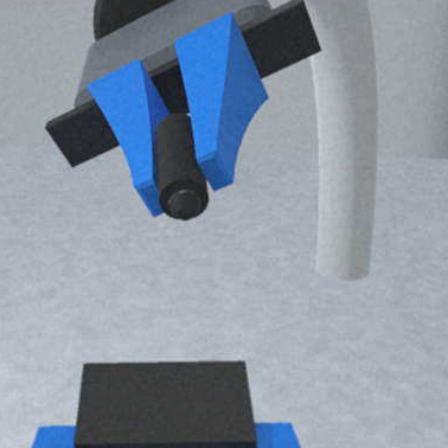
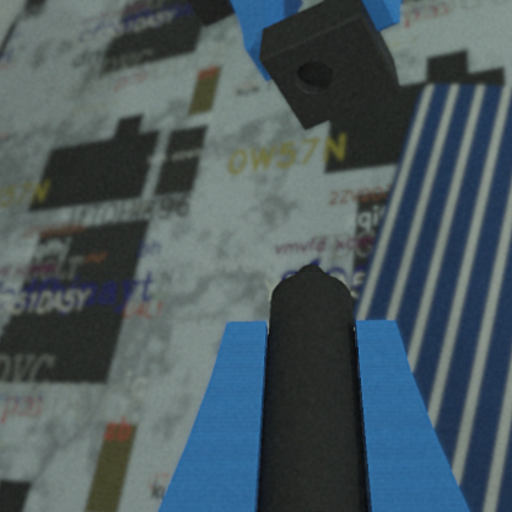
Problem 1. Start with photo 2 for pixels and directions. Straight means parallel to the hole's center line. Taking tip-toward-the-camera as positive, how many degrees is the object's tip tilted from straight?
-2.9 degrees
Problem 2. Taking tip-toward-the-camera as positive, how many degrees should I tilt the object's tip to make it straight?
2.9 degrees
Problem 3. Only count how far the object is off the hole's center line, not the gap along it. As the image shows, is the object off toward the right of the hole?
No
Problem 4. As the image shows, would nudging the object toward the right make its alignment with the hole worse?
No
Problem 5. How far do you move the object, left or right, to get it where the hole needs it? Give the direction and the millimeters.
1.3 mm right
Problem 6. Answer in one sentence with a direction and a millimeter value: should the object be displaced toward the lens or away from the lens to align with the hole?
It should be displaced 2.0 mm toward the lens.
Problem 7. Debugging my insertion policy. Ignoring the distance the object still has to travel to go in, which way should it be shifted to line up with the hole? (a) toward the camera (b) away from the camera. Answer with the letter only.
a
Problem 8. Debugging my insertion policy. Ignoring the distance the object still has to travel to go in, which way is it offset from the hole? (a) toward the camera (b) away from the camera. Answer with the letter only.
b
